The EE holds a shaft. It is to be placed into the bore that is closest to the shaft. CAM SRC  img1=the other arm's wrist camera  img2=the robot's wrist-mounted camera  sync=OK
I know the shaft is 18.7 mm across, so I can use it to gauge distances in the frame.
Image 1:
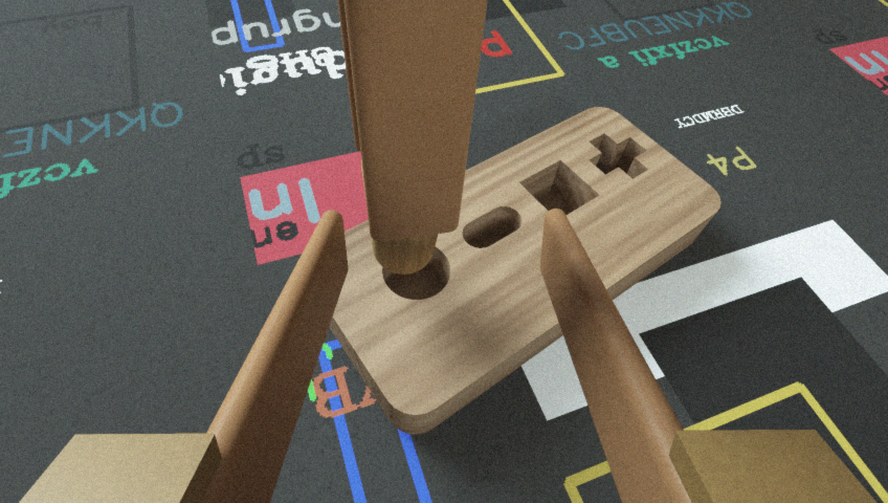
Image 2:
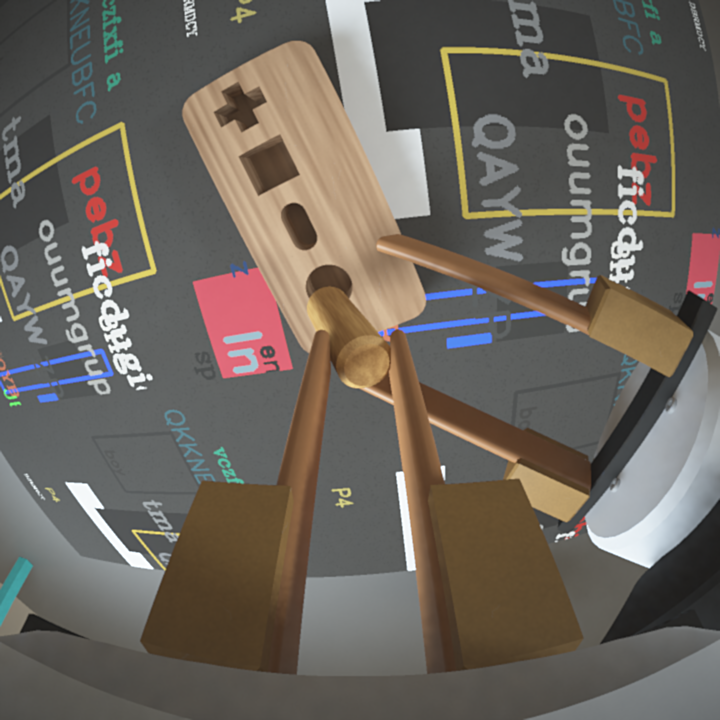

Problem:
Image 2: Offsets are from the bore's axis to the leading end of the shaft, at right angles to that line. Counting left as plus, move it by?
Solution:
1.2 mm
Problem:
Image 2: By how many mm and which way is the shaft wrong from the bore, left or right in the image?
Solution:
1.2 mm right
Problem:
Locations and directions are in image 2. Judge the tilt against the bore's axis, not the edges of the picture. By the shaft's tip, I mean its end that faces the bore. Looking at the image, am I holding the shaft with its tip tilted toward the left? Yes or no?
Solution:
Yes
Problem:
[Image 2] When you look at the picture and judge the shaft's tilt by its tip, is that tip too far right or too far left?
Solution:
The tip is too far left.
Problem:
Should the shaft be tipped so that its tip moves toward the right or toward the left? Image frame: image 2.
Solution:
Its tip should move toward the right.
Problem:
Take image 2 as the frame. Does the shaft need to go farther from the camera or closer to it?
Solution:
Closer to the camera, by 4.0 mm.
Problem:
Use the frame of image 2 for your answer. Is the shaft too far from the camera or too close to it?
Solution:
Too far from the camera, by 4.0 mm.
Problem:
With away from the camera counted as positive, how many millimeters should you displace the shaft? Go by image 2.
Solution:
-4.0 mm
